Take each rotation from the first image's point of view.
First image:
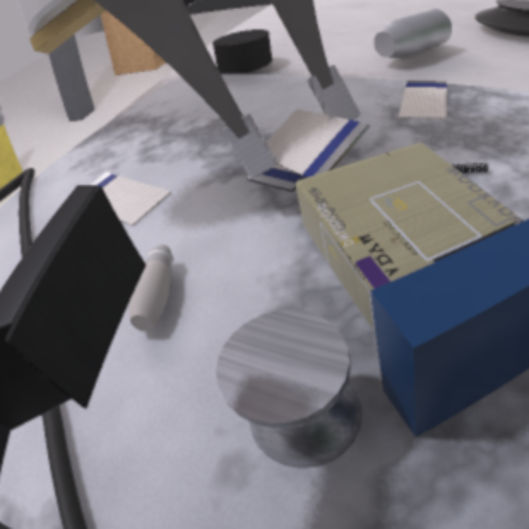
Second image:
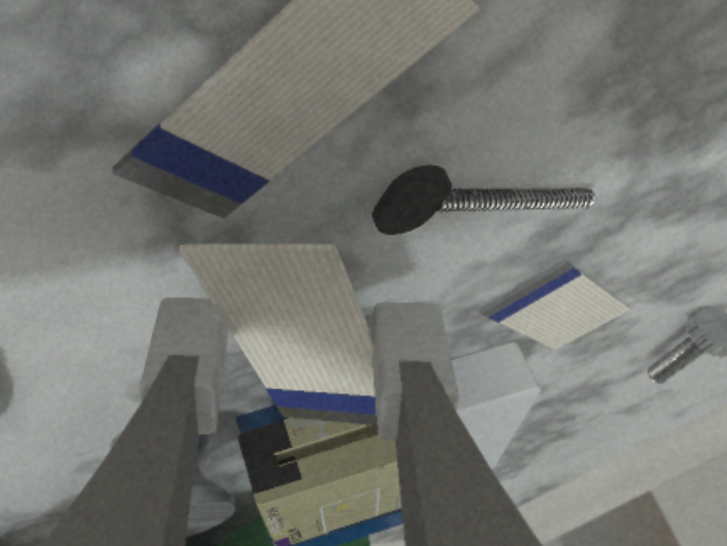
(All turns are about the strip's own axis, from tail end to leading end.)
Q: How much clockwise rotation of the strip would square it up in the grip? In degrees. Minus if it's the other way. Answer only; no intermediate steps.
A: 13
